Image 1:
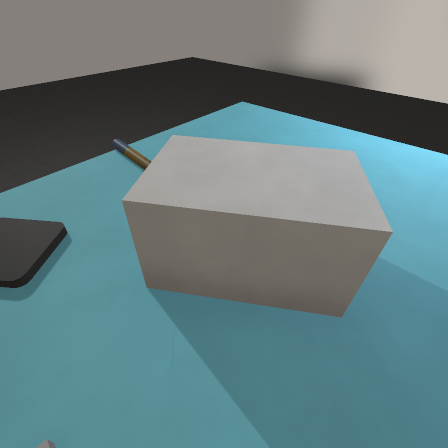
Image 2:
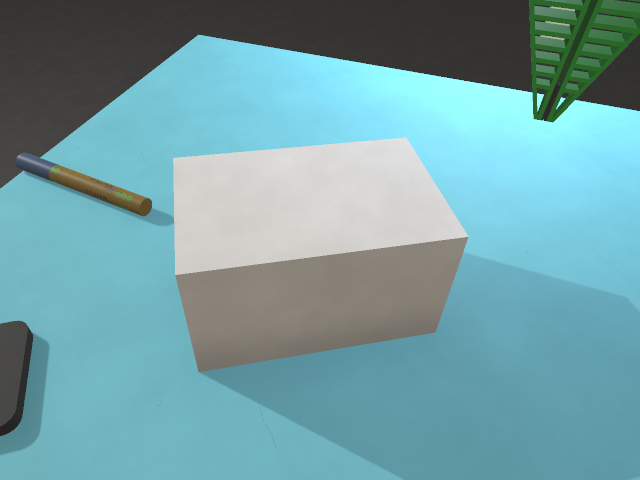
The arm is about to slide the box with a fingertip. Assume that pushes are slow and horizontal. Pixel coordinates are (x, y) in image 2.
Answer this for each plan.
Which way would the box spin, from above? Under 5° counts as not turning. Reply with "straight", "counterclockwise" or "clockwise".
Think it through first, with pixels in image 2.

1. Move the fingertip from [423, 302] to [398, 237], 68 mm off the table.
Center of mass: [308, 247]
Looking along the push, its line passes 55 mm right of the center of mass.
Pushing on the right turns it counterclockwise.
Answer: counterclockwise
